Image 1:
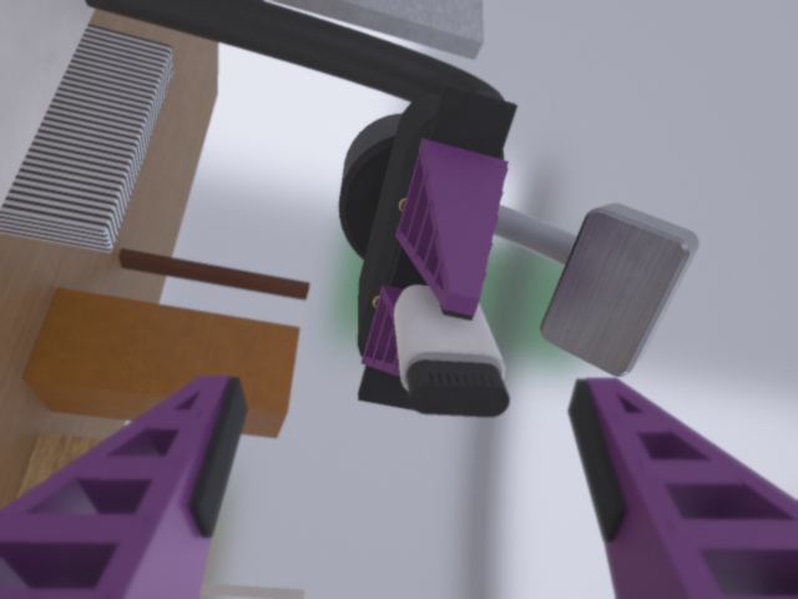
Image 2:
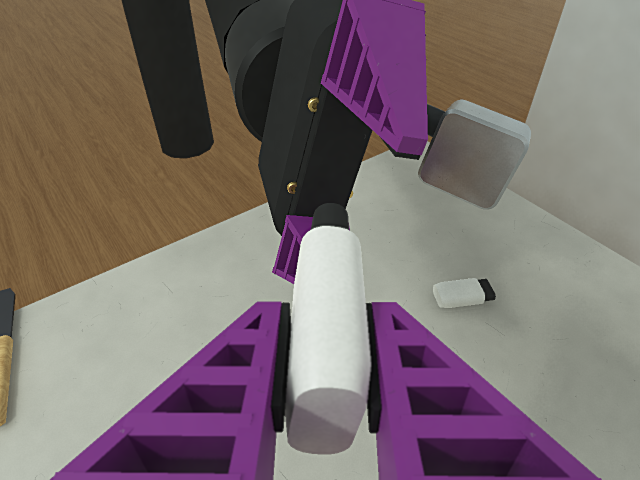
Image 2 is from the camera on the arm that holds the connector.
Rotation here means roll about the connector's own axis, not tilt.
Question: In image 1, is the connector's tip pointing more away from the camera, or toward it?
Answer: Toward
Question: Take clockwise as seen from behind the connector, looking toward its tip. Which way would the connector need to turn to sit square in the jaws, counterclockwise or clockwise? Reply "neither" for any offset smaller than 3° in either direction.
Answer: Counterclockwise
